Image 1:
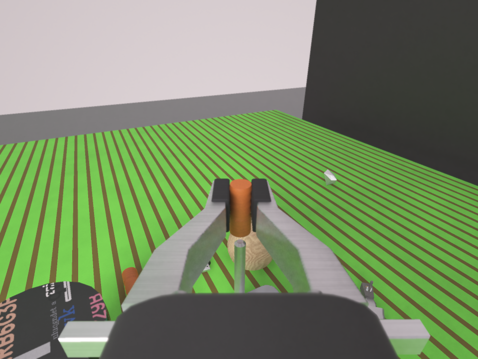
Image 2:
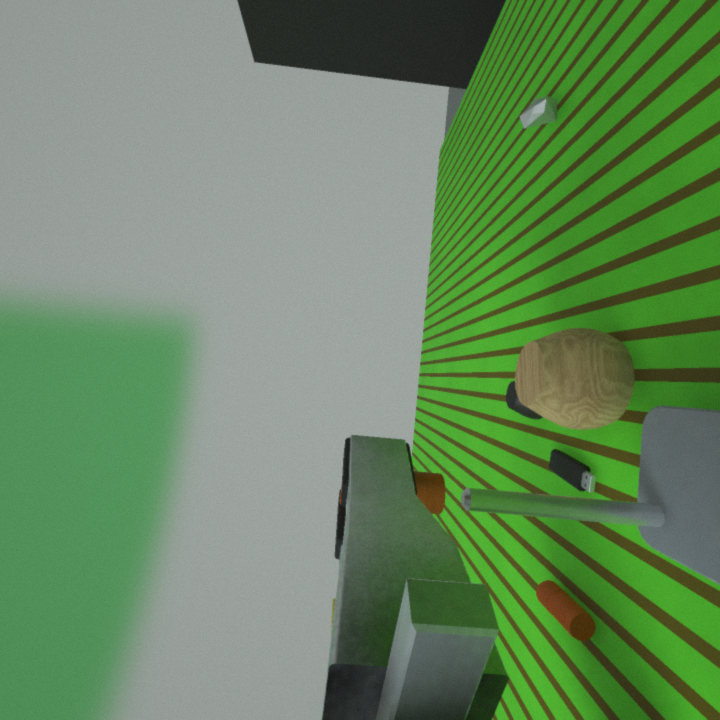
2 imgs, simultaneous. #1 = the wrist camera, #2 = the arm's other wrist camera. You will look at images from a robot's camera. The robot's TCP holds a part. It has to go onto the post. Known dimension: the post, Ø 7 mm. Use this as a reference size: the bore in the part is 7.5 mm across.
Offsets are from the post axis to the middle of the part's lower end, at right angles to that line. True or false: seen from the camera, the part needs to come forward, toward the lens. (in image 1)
True
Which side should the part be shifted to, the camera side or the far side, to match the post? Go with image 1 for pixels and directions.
The camera side, 1 mm.
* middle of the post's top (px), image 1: [240, 241]
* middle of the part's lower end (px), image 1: [240, 230]
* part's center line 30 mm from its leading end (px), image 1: [240, 186]
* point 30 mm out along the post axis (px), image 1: [240, 198]
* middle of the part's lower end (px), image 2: [440, 493]
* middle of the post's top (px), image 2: [462, 498]
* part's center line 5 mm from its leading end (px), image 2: [425, 492]
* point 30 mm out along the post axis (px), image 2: [367, 490]
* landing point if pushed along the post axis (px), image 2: [461, 495]
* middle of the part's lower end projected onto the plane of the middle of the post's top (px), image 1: [240, 239]
